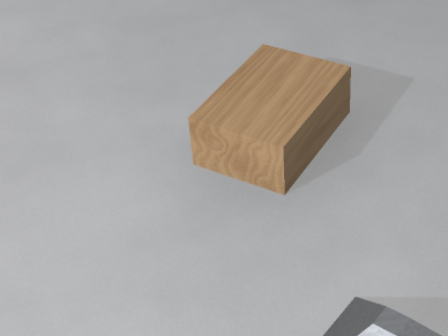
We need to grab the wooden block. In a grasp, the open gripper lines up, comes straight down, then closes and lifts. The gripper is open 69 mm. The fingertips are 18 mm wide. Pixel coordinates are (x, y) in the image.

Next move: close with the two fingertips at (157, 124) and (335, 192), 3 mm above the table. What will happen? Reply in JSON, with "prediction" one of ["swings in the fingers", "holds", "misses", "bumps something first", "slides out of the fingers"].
{"prediction": "holds"}
